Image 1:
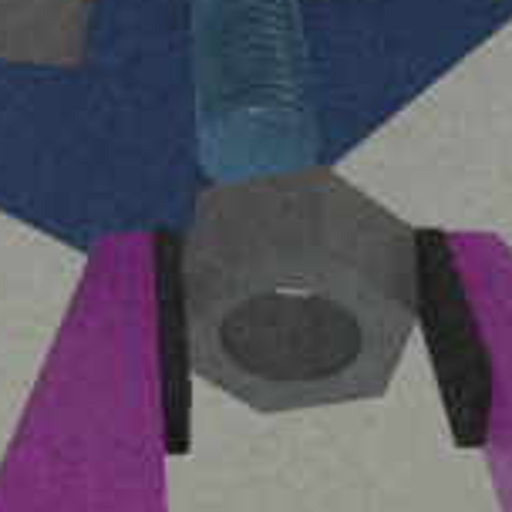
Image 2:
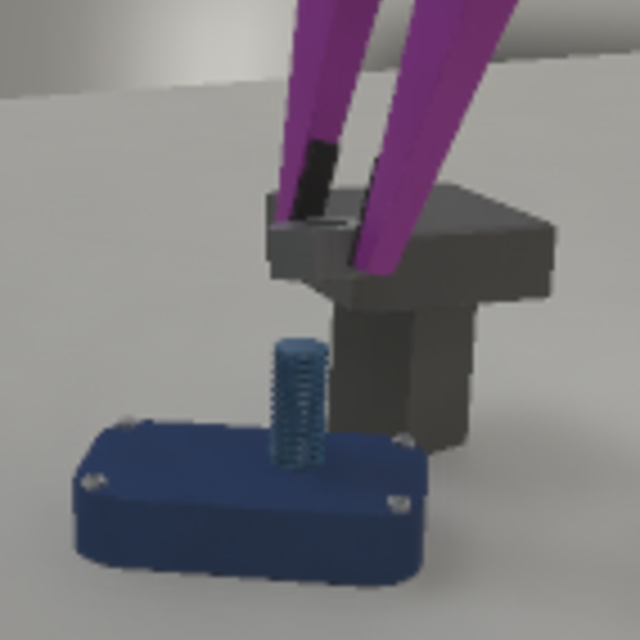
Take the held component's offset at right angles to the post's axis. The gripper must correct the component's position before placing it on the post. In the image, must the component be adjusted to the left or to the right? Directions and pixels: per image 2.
To the left

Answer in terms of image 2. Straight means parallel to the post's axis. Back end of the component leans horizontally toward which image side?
Left

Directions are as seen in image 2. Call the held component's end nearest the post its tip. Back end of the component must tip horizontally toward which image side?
Right

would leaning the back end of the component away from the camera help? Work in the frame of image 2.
no

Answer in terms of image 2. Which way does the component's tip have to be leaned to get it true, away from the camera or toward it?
Away

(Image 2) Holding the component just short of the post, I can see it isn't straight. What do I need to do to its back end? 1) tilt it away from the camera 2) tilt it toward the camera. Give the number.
2
